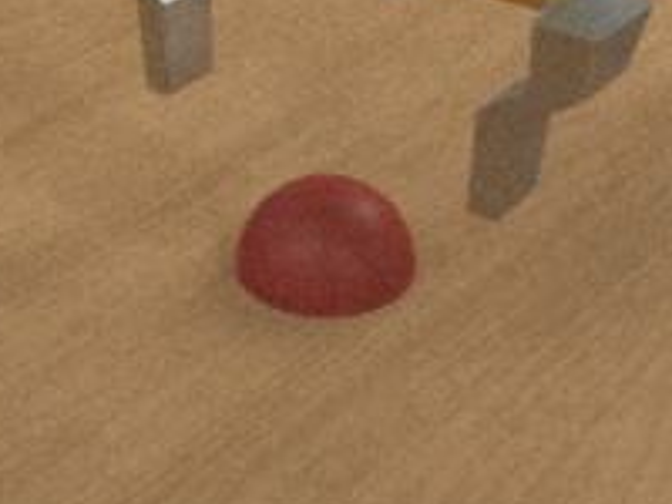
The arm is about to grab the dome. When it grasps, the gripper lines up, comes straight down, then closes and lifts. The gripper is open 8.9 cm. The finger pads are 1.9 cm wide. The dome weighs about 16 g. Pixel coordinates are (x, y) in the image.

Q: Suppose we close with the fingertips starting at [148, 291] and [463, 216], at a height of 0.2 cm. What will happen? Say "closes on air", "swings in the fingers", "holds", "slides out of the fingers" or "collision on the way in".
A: holds
